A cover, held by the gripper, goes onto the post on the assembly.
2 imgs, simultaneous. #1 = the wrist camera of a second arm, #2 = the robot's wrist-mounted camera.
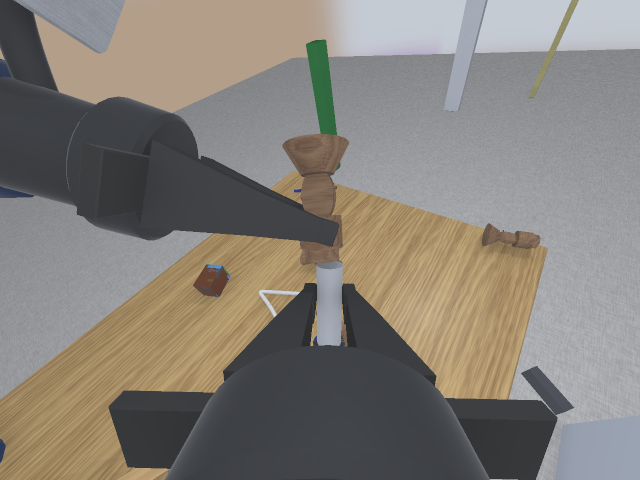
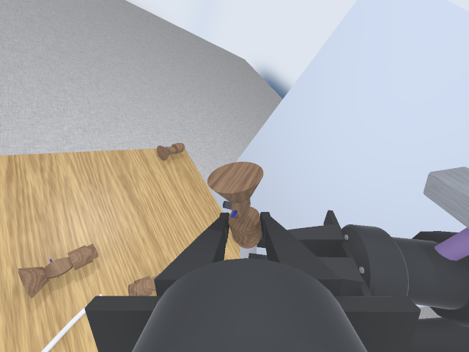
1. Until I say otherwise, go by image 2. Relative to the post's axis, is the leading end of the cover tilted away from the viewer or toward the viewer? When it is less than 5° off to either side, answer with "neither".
neither
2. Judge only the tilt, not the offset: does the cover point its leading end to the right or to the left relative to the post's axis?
right
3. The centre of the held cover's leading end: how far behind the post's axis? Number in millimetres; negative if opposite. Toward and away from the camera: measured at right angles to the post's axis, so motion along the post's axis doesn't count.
-4.7
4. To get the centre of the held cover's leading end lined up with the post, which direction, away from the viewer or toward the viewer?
away
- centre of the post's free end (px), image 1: x=329, y=264
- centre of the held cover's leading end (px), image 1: x=322, y=259
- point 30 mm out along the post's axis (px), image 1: x=330, y=218
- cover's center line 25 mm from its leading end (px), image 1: x=320, y=220
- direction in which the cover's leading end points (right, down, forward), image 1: [0.06, 0.99, 0.14]
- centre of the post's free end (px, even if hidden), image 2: x=248, y=236
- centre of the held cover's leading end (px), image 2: x=248, y=238
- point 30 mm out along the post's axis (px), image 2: x=249, y=213
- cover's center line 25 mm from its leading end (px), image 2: x=244, y=219
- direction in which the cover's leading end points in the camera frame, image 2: [0.17, 0.82, 0.55]
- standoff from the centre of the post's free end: 3.3 mm
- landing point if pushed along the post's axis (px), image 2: x=248, y=240
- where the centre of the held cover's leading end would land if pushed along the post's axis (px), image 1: x=322, y=264
